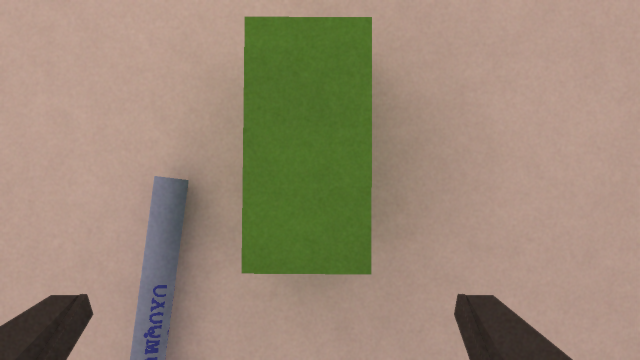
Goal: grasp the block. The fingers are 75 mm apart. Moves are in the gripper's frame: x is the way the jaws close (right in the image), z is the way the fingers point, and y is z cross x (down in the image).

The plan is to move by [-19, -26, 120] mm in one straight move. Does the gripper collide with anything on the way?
Yes

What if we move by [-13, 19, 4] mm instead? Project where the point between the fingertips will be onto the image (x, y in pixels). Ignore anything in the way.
[224, 354]

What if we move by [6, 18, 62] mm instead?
[308, 217]

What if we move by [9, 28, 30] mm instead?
[319, 305]
